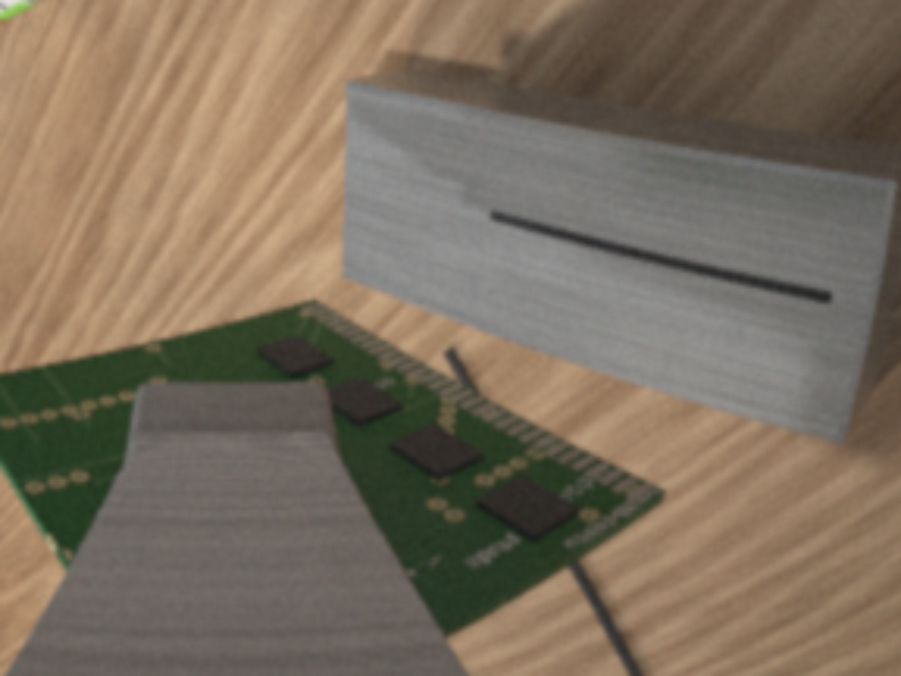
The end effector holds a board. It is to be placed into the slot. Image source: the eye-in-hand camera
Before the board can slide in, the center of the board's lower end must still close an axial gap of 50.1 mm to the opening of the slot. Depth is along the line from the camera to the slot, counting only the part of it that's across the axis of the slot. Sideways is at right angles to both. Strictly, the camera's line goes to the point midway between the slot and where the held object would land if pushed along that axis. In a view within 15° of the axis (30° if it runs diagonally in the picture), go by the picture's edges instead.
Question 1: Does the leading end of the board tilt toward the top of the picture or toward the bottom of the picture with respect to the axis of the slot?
Down

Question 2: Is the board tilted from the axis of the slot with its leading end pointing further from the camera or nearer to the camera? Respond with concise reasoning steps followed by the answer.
If it were straight, the board would be seen about 46° from end-on
It's seen about 52° from end-on
Its rear end leans 52 - 46 = 6° further from the camera, so its leading end points nearer to the camera
Final answer: Nearer

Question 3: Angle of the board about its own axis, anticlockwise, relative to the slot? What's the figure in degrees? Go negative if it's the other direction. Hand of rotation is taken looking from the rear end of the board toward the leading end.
0
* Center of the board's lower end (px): [462, 388]
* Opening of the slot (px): [647, 256]
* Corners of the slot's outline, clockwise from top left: [493, 210], [828, 291], [826, 304], [492, 221]
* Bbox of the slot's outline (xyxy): [492, 210, 828, 304]
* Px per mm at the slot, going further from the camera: 5.2
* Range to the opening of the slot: 16.6 cm
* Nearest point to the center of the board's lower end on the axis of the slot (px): [462, 377]
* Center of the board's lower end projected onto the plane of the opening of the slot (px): [647, 265]
